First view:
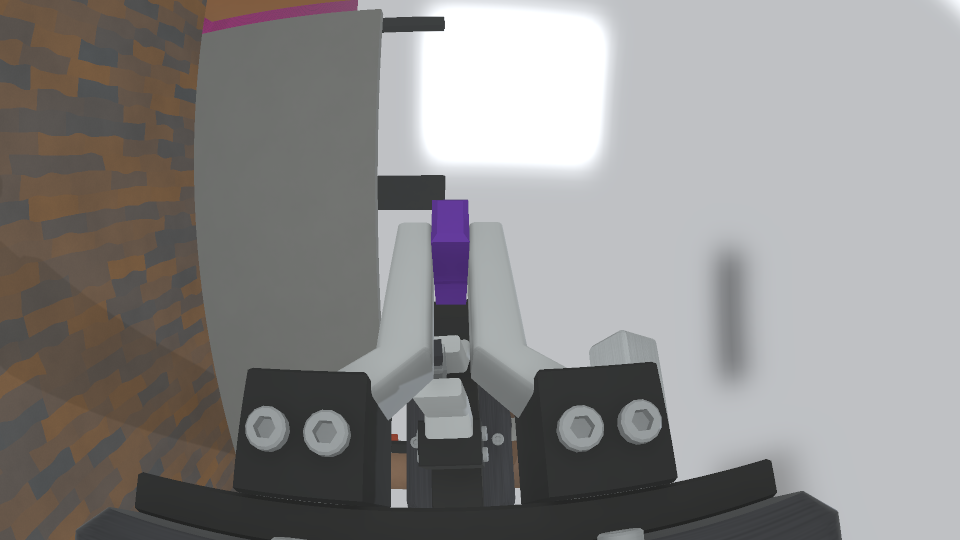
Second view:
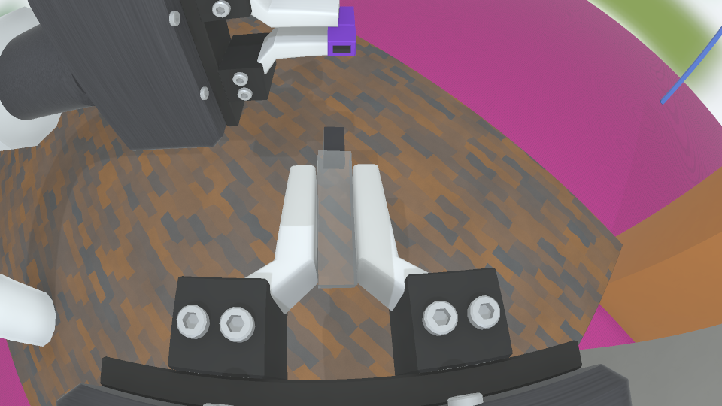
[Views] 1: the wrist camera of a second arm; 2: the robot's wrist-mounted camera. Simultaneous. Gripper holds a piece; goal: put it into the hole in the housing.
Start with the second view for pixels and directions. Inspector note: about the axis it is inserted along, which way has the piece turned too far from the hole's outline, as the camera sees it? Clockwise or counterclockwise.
clockwise

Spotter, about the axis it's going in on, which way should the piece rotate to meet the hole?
Counterclockwise

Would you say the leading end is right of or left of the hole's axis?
Left

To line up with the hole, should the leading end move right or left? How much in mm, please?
Right, 2.6 mm

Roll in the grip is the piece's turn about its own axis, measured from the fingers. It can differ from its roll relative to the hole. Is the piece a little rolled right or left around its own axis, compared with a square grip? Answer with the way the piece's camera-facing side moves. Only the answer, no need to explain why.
Right

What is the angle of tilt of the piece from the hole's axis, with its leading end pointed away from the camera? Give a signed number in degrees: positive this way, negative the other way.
-3

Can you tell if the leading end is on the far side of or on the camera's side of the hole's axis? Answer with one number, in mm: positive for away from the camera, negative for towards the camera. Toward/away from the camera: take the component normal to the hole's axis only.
3.8
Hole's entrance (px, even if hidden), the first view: (450, 286)
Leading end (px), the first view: (437, 347)
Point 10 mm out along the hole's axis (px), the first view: (451, 307)
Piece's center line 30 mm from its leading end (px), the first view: (437, 378)
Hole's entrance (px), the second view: (341, 49)
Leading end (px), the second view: (333, 129)
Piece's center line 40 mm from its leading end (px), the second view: (337, 284)
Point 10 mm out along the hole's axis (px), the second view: (342, 68)
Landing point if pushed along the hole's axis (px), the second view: (333, 58)
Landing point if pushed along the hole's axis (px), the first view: (432, 297)
